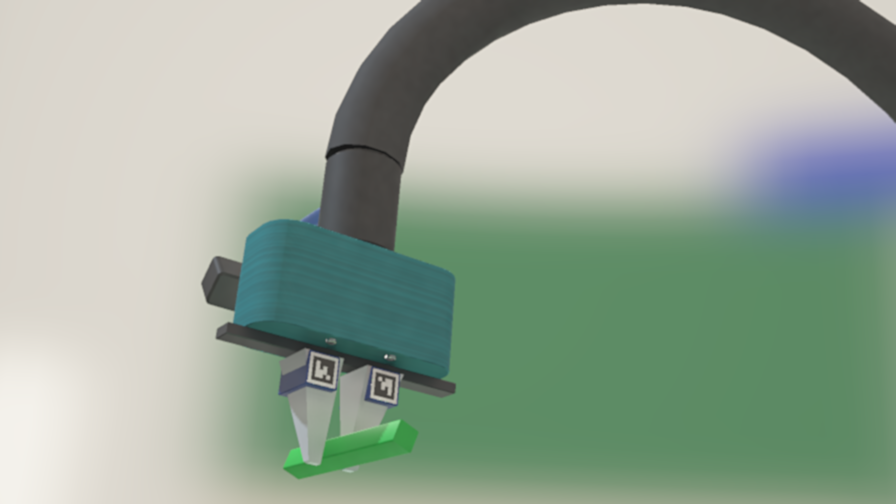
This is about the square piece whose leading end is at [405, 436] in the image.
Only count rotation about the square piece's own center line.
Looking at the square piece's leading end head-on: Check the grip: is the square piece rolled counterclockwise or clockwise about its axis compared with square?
clockwise
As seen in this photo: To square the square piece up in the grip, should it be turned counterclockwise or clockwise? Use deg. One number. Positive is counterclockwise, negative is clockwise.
19
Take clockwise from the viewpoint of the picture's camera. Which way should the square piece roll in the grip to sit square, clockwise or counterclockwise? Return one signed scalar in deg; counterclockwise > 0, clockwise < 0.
19
